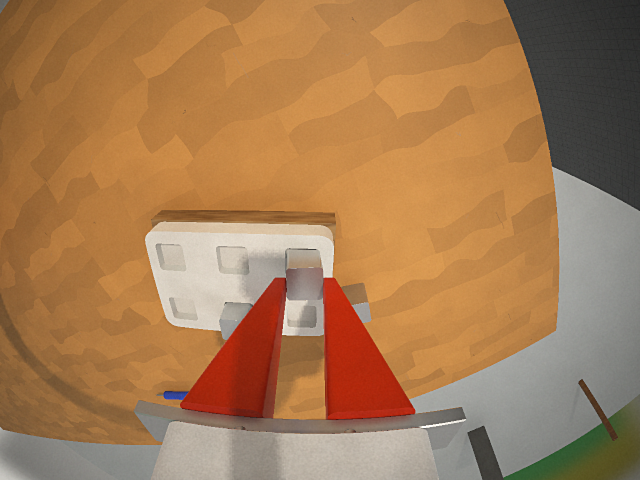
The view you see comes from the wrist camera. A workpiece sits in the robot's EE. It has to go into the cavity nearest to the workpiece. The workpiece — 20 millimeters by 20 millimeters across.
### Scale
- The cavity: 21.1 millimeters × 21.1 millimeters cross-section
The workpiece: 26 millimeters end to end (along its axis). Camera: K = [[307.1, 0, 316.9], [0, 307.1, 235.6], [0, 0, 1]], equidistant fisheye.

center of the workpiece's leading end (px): (303, 265)
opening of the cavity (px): (301, 263)
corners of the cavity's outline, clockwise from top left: (285, 248), (319, 249), (317, 277), (285, 276)
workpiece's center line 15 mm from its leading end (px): (304, 275)
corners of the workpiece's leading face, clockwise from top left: (286, 250), (319, 249), (319, 278), (288, 279)
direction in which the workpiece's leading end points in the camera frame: [-0.07, -0.33, 0.94]
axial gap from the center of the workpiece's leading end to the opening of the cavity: 4.6 mm
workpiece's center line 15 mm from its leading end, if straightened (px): (302, 278)
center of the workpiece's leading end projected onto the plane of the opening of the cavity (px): (303, 261)
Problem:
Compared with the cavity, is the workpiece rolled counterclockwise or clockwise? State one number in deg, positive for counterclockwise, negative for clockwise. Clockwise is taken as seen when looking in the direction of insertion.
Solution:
2
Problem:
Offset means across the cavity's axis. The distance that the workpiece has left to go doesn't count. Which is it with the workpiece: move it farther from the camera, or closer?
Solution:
Move it farther from the camera, 1.6 mm.
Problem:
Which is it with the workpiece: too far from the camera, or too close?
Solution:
Too close to the camera, 1.6 mm.
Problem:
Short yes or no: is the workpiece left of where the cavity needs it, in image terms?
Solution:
No
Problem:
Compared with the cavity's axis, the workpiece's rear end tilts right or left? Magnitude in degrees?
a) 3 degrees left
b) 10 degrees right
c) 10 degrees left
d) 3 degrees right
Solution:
d
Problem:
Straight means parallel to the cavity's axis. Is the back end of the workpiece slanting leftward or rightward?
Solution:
It slants rightward.
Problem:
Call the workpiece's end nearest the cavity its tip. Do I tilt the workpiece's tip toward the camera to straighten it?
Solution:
Yes.
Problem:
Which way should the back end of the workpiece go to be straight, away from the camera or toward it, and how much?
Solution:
Away from the camera, 7 degrees.
